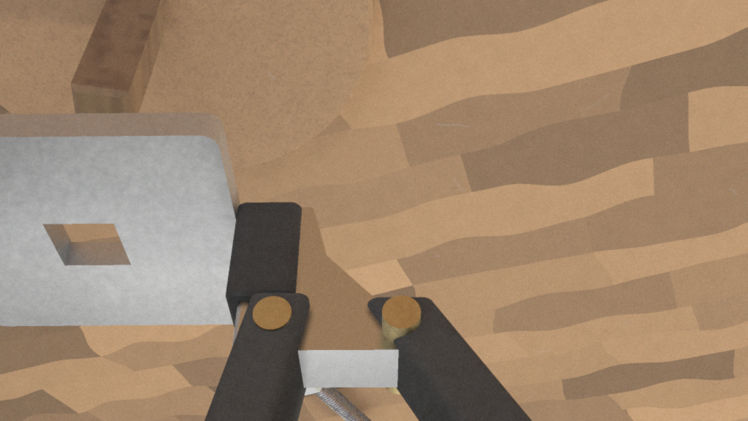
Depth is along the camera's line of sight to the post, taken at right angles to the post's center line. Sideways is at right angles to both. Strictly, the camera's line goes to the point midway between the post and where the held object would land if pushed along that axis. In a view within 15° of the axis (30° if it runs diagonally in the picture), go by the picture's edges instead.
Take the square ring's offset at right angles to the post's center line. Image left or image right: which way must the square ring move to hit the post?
Image left
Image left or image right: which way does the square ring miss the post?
Image right
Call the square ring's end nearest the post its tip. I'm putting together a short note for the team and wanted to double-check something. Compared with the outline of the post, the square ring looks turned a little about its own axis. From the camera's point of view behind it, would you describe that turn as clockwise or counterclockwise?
Counterclockwise
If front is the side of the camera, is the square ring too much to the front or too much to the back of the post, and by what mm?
Too much to the front, 3.6 mm.
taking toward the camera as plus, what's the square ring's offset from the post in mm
+3.6 mm
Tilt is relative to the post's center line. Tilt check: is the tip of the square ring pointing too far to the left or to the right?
left
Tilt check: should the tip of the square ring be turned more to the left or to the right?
right
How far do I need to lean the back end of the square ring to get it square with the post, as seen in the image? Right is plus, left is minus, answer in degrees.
-2°
